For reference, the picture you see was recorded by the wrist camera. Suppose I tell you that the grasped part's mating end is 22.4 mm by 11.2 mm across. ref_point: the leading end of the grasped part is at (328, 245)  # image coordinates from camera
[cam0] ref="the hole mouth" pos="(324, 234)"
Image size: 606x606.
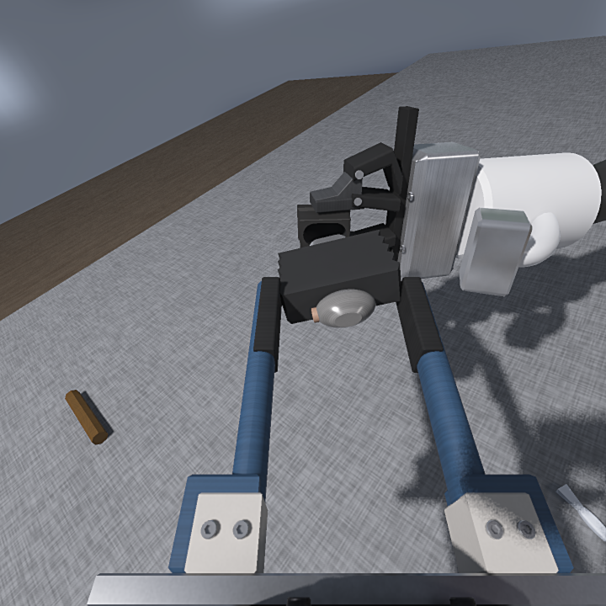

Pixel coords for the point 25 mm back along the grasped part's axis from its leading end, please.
(333, 266)
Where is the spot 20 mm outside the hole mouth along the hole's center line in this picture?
(326, 249)
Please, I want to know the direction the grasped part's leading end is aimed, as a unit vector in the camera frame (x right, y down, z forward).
[-0.06, -0.56, 0.83]
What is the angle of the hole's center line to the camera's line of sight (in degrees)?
24
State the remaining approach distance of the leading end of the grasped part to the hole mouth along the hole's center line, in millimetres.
9.5 mm
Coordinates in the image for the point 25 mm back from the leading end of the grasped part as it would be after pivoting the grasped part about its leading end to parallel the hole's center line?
(331, 266)
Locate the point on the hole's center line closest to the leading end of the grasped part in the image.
(325, 241)
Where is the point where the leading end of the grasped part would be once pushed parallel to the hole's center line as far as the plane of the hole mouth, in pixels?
(327, 238)
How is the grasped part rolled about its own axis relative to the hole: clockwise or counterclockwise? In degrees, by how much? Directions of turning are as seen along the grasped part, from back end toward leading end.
11° counterclockwise
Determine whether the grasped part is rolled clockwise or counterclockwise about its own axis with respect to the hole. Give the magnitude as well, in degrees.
11° counterclockwise
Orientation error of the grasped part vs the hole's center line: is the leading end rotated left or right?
left
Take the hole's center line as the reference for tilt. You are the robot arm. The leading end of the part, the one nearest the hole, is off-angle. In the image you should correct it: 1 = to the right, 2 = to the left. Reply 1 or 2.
1
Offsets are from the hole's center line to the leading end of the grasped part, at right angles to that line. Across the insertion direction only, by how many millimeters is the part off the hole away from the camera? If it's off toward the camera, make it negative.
+2.6 mm
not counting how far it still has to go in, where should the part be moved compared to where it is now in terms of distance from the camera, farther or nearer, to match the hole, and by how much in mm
nearer, 2.6 mm
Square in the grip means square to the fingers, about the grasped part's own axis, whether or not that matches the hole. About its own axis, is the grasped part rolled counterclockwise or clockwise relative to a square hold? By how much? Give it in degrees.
13° counterclockwise
